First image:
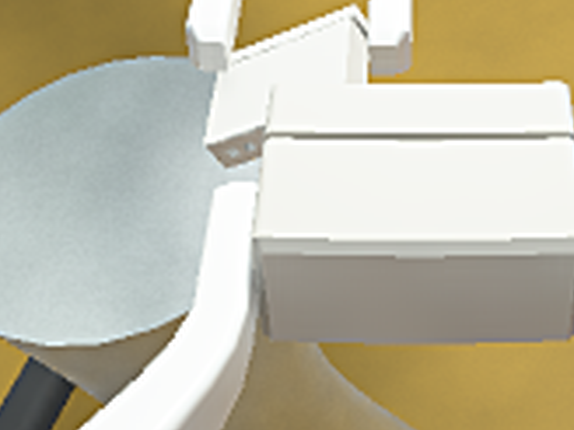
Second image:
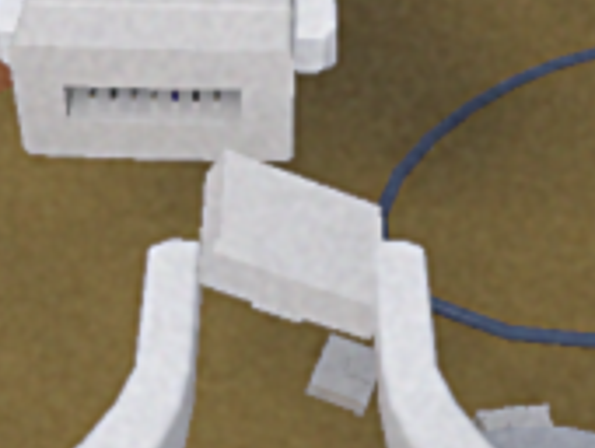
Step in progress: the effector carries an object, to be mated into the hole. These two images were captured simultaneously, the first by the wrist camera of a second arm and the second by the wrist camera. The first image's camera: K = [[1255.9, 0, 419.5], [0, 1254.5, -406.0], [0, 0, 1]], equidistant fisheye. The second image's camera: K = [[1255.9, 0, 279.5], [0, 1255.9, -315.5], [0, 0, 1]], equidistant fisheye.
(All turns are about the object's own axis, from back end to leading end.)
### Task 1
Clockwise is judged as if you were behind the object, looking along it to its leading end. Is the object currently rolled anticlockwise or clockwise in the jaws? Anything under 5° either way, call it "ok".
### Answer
clockwise

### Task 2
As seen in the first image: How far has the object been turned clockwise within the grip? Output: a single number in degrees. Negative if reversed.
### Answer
-29
